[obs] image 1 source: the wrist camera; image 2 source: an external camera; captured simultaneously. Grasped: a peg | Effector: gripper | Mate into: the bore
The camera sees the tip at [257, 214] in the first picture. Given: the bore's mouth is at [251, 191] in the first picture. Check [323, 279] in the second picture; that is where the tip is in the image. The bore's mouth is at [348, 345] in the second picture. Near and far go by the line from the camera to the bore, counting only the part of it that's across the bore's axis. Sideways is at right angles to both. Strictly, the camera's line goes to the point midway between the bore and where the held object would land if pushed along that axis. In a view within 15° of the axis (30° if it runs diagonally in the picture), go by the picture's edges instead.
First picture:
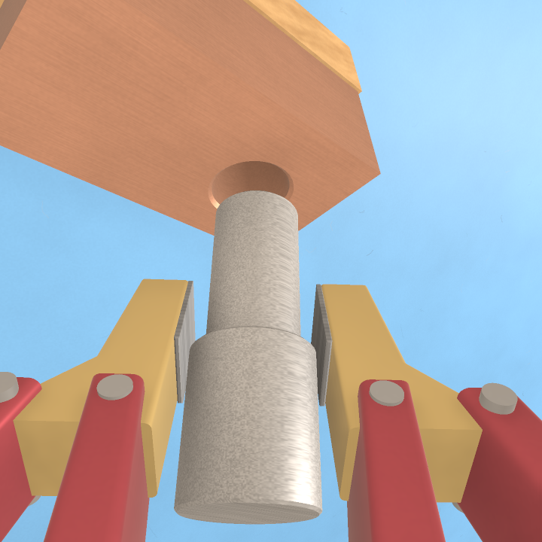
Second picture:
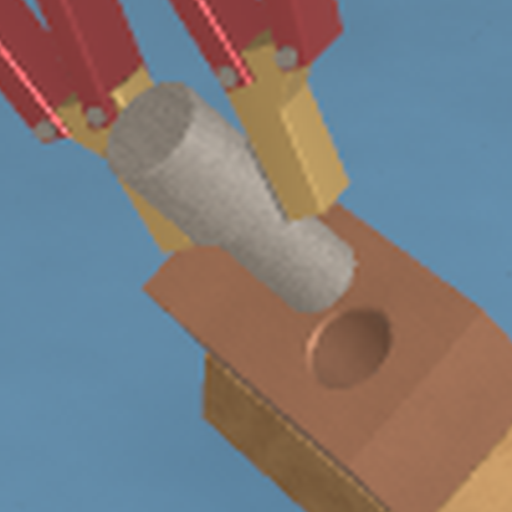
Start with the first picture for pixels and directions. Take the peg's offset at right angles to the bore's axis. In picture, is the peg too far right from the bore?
Yes

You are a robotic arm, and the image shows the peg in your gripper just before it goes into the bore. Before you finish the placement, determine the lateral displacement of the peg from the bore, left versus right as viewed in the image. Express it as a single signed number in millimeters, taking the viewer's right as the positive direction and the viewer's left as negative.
+1 mm

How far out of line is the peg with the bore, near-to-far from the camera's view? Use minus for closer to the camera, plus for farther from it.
-8 mm

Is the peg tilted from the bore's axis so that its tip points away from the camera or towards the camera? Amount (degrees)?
away, 1 degree

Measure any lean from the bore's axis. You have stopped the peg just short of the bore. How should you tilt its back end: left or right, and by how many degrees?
Right, 6°

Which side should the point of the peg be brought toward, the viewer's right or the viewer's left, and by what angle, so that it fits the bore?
The viewer's left, 6°
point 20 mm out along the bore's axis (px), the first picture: [258, 257]
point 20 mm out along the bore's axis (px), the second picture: [303, 298]
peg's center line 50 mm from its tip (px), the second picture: [184, 158]
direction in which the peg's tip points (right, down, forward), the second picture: [0.65, 0.59, 0.47]
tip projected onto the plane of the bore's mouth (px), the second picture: [354, 312]
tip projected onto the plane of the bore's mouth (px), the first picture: [252, 167]
